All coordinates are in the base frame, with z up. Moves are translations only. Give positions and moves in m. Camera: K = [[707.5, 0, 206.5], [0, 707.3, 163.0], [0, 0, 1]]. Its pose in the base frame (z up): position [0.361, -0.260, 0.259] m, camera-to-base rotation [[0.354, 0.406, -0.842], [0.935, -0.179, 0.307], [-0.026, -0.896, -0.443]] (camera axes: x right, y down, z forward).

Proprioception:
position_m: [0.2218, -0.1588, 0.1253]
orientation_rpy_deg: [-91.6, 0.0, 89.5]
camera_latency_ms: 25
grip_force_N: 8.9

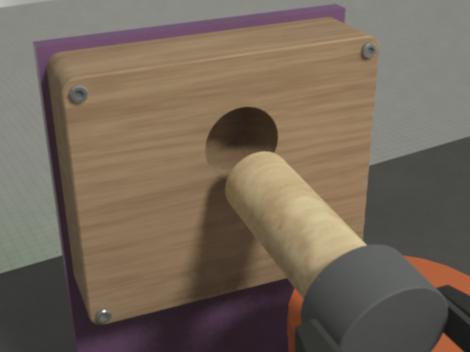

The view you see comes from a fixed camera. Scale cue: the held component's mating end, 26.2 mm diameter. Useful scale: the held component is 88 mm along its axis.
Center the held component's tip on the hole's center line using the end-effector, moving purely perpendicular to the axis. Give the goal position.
[0.2218, -0.1596, 0.1362]
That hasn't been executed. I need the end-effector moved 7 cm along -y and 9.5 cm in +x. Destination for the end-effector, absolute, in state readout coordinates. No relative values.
[0.3168, -0.2288, 0.1253]
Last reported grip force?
8.9 N
